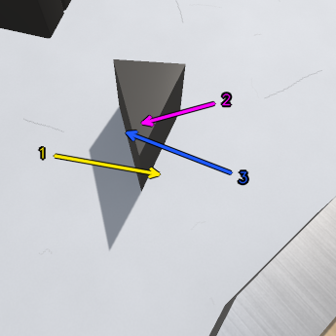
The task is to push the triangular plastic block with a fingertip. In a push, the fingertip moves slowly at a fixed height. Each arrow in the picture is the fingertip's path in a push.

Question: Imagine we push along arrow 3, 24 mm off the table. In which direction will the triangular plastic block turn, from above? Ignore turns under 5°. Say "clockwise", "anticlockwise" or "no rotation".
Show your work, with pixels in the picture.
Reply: The push goes from (230, 172) to (127, 132).
In the picture, it goes mostly left.
The center of mass is at (146, 113). Projected to the push's height, it's at (146, 107).
The push's line passes below the center of mass.
Pushing left, below the center of mass, turns it clockwise.
Answer: clockwise
